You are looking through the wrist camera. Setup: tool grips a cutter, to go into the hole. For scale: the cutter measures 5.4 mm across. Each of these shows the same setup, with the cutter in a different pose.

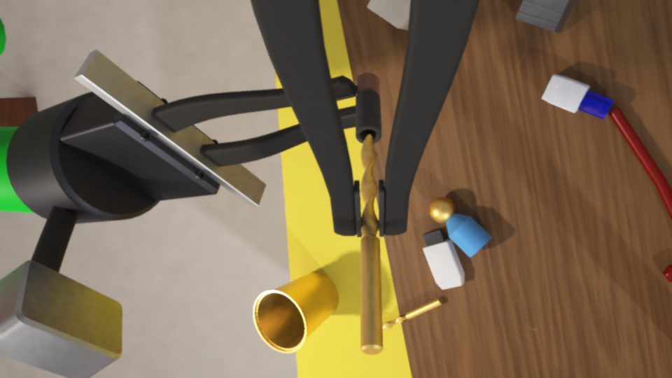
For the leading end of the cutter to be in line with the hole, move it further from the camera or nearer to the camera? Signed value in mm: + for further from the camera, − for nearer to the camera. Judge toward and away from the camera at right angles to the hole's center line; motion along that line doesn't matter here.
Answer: 0
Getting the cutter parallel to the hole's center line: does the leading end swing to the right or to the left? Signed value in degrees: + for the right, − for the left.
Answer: 0
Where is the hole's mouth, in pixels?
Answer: (368, 136)
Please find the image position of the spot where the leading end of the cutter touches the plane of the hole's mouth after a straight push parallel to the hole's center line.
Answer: (368, 136)

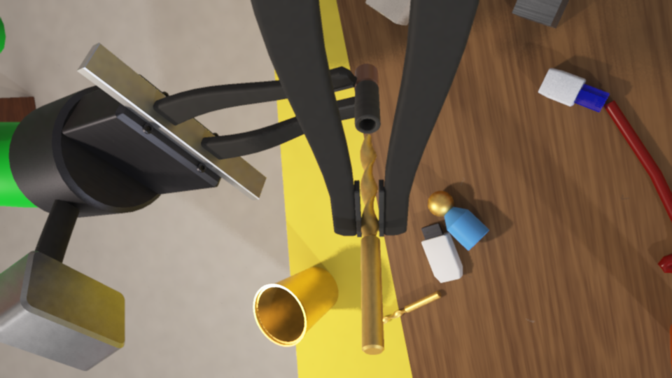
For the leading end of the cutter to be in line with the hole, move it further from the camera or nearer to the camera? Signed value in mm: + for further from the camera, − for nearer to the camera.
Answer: 0
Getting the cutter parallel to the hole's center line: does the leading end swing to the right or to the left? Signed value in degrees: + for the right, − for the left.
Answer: 0
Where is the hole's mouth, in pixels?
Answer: (367, 125)
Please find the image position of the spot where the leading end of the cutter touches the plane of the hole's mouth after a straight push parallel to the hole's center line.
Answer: (367, 125)

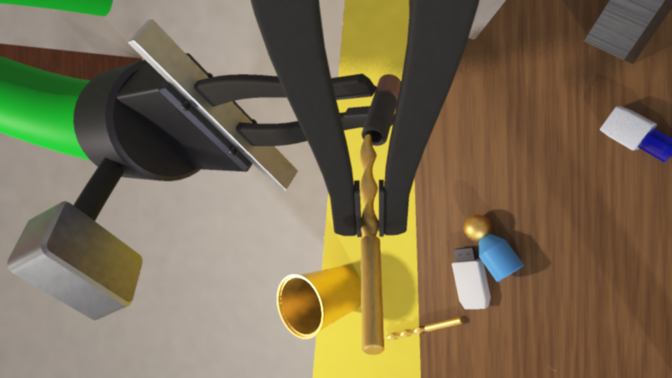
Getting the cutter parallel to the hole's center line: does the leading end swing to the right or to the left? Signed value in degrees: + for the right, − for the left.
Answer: 13
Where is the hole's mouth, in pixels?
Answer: (374, 137)
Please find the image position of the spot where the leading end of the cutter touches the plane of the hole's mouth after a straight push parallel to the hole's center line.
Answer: (369, 136)

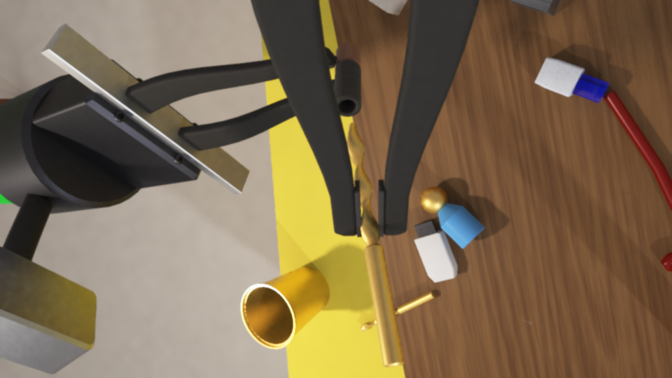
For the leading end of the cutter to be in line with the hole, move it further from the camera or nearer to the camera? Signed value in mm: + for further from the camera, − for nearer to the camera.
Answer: -4
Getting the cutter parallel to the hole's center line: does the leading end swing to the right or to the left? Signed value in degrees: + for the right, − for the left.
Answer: 9
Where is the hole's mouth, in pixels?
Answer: (347, 107)
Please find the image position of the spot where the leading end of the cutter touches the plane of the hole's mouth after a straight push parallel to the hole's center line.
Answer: (352, 116)

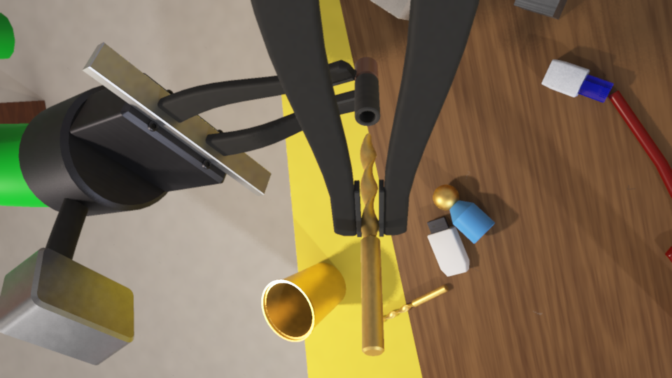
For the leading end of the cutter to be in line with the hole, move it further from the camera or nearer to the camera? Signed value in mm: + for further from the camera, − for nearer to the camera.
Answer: 0
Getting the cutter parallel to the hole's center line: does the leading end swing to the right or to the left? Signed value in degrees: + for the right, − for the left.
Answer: 0
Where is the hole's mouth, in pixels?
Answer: (367, 117)
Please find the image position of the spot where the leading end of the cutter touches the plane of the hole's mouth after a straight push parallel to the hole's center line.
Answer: (367, 117)

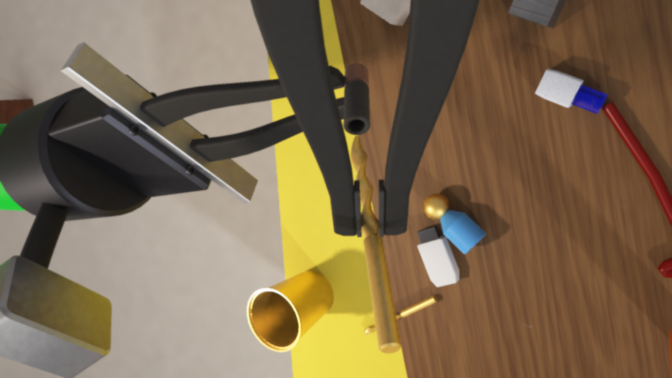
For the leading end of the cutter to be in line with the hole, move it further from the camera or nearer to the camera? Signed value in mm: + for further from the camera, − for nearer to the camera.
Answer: -4
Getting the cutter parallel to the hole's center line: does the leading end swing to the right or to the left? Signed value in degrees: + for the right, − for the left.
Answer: 6
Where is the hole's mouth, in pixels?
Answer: (356, 126)
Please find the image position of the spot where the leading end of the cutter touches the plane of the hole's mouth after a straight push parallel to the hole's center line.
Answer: (356, 135)

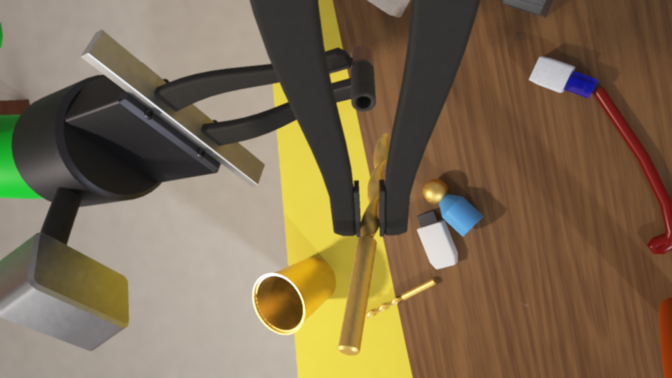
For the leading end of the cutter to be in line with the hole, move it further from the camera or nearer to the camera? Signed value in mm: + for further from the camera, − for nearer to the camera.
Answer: 1
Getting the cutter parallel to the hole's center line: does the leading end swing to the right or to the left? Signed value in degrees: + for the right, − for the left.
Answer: -10
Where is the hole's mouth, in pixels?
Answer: (363, 103)
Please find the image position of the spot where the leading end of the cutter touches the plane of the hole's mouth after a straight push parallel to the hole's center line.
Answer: (381, 100)

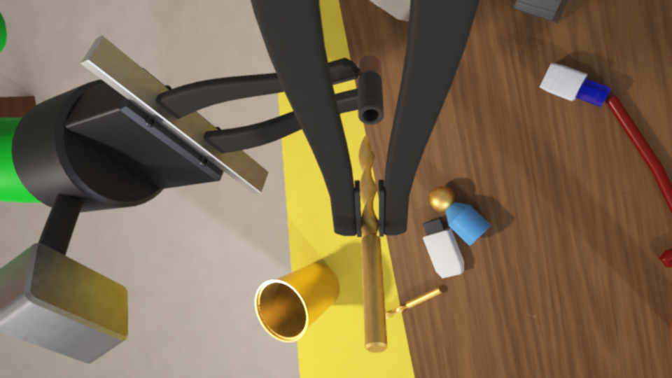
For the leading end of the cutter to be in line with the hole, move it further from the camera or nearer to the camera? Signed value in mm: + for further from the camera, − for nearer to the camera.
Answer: -2
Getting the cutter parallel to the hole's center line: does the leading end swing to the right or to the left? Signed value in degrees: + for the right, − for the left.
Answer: 1
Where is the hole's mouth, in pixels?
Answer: (371, 116)
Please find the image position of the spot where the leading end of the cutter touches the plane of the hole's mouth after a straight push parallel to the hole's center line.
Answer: (365, 121)
